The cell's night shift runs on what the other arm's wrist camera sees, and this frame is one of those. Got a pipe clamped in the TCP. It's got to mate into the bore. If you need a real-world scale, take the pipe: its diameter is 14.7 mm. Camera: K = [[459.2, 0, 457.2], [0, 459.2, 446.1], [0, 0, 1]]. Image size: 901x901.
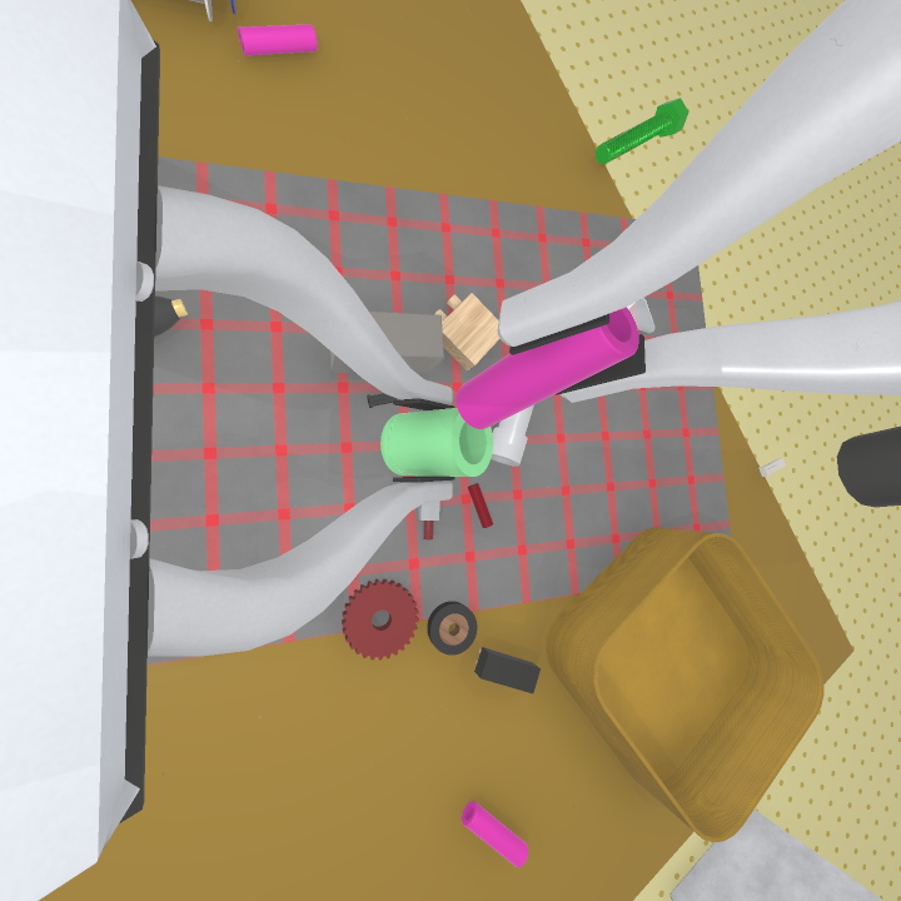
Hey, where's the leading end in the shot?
(476,405)
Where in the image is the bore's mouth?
(473,441)
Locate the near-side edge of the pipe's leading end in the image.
(457,408)
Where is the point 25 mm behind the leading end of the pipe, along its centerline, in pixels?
(535,371)
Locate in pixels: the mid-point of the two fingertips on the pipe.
(534,358)
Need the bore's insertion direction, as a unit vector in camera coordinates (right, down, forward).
[-0.79, 0.03, 0.62]
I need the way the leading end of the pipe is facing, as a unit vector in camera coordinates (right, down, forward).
[-0.56, 0.28, 0.78]
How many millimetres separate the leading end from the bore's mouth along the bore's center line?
11 mm
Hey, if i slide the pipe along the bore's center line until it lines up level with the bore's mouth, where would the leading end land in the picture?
(448,408)
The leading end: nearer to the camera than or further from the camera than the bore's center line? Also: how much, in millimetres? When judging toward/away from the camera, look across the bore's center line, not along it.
12 mm nearer
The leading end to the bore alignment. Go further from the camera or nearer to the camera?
Further
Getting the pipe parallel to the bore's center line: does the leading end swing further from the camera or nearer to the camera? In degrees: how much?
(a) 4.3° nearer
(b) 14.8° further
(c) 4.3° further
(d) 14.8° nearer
d
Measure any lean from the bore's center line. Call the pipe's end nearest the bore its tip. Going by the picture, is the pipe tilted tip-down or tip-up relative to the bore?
tip-down
